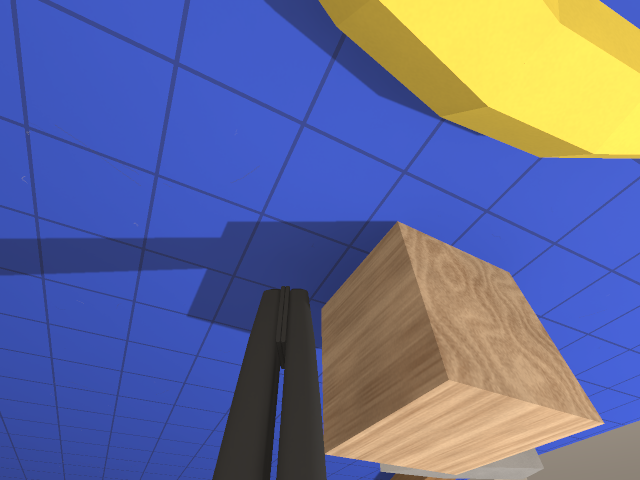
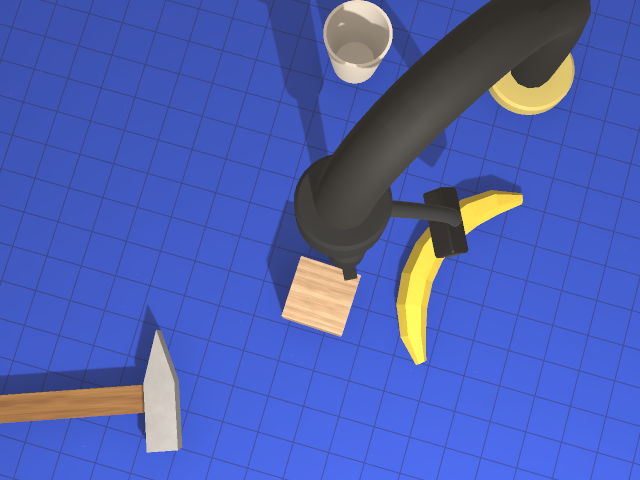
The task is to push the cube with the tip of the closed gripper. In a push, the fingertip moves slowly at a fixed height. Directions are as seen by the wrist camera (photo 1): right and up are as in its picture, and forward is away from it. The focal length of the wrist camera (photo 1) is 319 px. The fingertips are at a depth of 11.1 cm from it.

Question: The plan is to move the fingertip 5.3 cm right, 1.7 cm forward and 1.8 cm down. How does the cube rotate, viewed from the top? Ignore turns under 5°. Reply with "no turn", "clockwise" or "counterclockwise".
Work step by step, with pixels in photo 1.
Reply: The push goes from [287, 300] to [425, 338].
In photo 1, it goes mostly right.
The center of mass is at [427, 352]. Projected to the push's height, it's at [424, 339].
The push's line passes through the center of mass.
Pushing right, through the center of mass, slides it with almost no turn.
Answer: no turn

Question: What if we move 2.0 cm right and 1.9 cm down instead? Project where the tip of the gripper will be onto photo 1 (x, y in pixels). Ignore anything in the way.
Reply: [344, 355]
